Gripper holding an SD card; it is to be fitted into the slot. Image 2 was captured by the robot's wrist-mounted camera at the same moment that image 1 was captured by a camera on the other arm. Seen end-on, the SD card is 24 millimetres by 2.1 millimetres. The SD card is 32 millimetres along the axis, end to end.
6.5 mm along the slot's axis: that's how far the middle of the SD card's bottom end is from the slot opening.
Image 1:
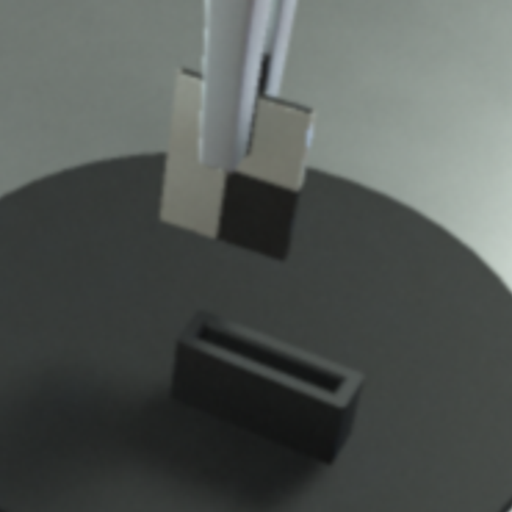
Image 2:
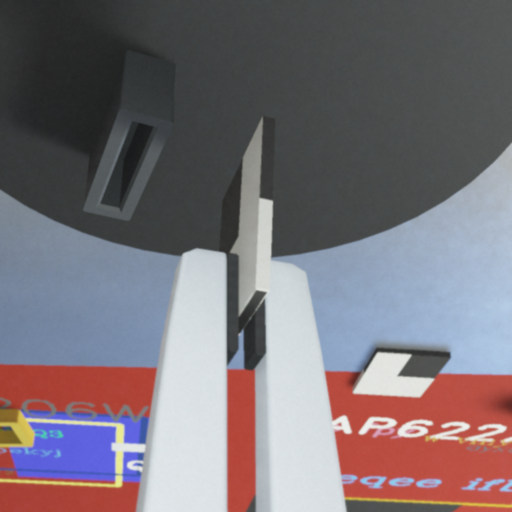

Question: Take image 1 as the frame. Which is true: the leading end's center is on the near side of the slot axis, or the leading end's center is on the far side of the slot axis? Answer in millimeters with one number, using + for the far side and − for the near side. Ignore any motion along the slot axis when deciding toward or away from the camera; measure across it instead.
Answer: 22.5

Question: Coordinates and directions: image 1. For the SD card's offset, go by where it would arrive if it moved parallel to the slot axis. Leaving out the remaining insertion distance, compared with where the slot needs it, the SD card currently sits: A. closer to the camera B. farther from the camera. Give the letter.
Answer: B

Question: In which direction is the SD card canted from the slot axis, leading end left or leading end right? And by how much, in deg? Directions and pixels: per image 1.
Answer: Left, 1 deg

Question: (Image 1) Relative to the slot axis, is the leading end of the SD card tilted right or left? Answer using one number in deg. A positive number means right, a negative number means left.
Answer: -1

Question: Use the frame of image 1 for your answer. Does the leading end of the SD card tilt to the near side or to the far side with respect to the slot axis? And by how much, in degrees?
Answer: Far side, 2 deg

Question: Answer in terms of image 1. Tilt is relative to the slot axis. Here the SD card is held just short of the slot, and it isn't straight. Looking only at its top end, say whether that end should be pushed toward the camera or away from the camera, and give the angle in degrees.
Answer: Away from the camera, 2°

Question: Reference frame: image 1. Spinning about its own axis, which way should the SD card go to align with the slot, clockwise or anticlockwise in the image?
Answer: It should go clockwise.

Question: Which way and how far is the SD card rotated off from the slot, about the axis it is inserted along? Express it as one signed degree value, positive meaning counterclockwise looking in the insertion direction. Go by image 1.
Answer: +4°
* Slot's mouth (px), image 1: [269, 357]
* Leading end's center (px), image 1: [223, 238]
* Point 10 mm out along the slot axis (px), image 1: [277, 313]
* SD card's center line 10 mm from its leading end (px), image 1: [230, 194]
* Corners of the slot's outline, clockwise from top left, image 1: [207, 323], [343, 378], [334, 391], [197, 336]
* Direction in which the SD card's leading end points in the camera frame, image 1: [-0.06, 0.72, 0.69]
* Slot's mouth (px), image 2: [125, 170]
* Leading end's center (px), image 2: [247, 161]
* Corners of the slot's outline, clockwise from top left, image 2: [132, 123], [153, 128], [118, 210], [99, 206]
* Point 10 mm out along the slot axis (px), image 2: [120, 213]
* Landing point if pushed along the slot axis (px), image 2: [247, 132]
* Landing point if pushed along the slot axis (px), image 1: [219, 266]

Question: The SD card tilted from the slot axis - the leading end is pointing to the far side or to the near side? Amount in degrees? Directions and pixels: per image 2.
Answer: Near side, 1 deg
